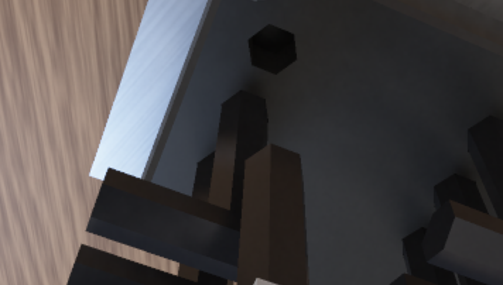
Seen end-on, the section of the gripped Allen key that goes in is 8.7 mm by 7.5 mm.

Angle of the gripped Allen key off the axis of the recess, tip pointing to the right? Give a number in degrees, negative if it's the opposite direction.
0
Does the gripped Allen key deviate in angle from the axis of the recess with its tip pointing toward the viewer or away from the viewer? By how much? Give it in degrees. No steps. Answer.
0 degrees
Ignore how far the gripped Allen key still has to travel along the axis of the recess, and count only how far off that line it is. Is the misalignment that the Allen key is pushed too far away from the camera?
Yes
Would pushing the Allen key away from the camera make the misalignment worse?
Yes
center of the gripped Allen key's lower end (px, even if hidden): x=274, y=169
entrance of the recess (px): x=272, y=49
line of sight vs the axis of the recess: 20 degrees
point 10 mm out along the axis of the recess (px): x=272, y=71
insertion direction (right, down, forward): [0.00, -0.54, 0.84]
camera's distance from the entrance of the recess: 14.2 cm
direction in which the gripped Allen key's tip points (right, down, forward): [0.00, -0.54, 0.84]
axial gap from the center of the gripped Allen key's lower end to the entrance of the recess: 33 mm
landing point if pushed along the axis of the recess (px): x=275, y=80
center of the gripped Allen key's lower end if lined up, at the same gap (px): x=271, y=133
